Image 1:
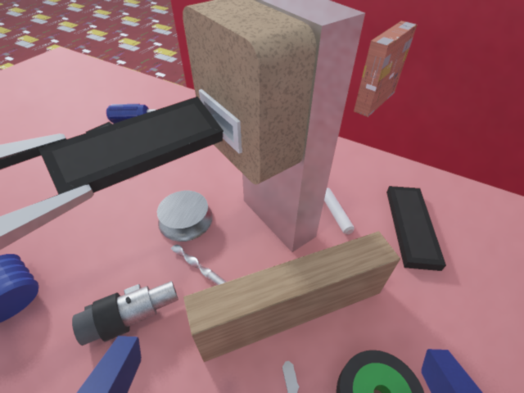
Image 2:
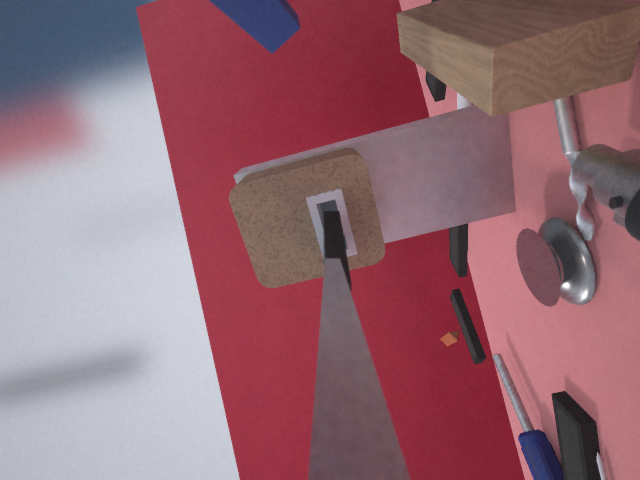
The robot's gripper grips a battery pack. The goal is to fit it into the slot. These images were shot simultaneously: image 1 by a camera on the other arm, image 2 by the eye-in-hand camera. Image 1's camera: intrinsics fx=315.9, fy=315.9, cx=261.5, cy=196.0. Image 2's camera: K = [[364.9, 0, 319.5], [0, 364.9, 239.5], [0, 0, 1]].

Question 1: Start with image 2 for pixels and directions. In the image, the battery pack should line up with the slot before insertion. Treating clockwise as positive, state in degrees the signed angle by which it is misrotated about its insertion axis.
+14.9°
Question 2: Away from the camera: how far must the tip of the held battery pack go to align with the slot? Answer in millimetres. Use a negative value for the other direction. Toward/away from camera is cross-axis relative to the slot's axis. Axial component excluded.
-4
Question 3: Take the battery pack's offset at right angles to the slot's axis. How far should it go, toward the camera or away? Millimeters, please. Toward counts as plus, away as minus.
+4 mm
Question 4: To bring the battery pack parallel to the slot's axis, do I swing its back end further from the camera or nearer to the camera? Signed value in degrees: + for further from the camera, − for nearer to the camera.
-1.3
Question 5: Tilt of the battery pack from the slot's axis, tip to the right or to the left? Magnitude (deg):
Left, 0.2°
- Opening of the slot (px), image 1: (218, 121)
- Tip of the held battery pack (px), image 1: (210, 118)
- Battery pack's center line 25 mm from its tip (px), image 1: (171, 132)
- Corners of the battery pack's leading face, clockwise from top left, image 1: (197, 96), (223, 130), (222, 140), (197, 107)
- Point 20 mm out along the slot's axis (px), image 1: (189, 132)
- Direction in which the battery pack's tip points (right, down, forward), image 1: [0.82, -0.42, 0.39]
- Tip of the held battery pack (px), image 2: (331, 234)
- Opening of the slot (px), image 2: (332, 227)
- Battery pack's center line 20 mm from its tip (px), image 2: (332, 247)
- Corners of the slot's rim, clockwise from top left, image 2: (316, 204), (335, 199), (348, 249), (329, 253)
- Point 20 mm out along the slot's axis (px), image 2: (333, 238)
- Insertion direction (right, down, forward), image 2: [0.00, -0.36, 0.93]
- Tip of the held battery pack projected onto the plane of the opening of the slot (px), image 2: (331, 232)
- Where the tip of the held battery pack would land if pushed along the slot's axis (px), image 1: (215, 116)
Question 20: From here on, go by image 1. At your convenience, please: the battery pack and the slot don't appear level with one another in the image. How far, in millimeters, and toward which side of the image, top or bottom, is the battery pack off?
Toward the top, 3 mm
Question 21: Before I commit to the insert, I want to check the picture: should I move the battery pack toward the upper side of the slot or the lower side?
Move it toward the lower side in the picture.
